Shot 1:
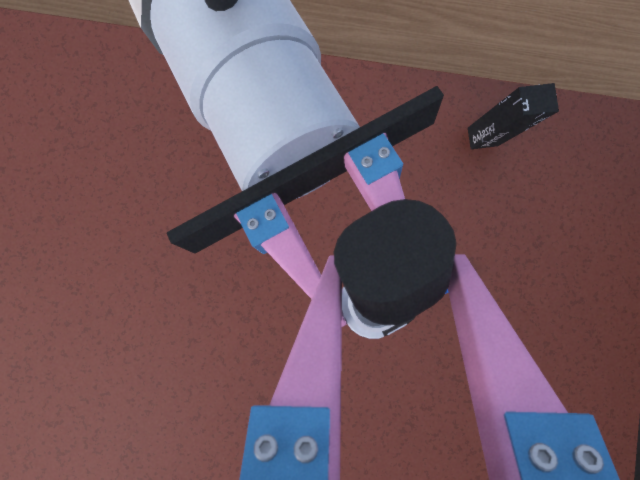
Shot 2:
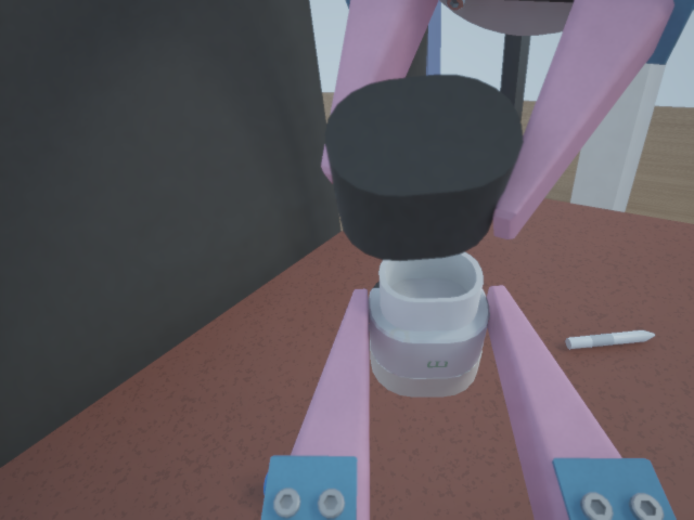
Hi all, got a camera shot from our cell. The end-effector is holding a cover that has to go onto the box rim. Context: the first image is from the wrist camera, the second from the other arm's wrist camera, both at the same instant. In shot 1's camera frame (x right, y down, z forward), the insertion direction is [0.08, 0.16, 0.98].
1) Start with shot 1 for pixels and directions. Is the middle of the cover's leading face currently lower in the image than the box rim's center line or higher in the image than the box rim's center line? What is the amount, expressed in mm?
higher, 6.4 mm
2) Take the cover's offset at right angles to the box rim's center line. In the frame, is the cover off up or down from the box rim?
up
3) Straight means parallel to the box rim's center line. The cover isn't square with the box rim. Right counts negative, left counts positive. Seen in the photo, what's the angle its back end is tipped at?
9°
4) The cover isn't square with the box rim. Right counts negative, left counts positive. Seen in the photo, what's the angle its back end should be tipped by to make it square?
-9°
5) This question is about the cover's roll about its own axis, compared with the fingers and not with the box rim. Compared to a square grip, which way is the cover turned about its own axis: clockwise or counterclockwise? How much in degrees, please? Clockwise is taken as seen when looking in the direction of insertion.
counterclockwise, 30°
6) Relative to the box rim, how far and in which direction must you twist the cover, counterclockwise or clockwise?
Twist it 3° clockwise.
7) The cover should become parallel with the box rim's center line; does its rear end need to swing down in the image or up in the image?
down
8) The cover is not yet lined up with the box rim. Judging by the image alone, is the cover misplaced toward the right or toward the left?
Toward the right
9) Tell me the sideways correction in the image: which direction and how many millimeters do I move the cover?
Left, 2.4 mm
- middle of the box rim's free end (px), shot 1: (383, 299)
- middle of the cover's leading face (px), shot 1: (397, 278)
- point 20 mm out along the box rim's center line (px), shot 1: (388, 299)
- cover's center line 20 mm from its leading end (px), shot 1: (393, 250)
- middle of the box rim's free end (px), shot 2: (430, 272)
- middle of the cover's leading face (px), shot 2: (414, 206)
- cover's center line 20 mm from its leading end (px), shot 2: (420, 137)
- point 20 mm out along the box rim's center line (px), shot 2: (435, 208)
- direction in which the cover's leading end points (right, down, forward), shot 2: [0.10, 0.46, 0.88]
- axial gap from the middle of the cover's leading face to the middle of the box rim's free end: 23.9 mm
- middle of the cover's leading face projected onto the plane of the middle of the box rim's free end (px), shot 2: (411, 285)
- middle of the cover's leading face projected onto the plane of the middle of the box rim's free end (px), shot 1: (389, 282)
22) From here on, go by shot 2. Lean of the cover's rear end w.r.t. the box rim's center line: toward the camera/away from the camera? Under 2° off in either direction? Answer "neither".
toward
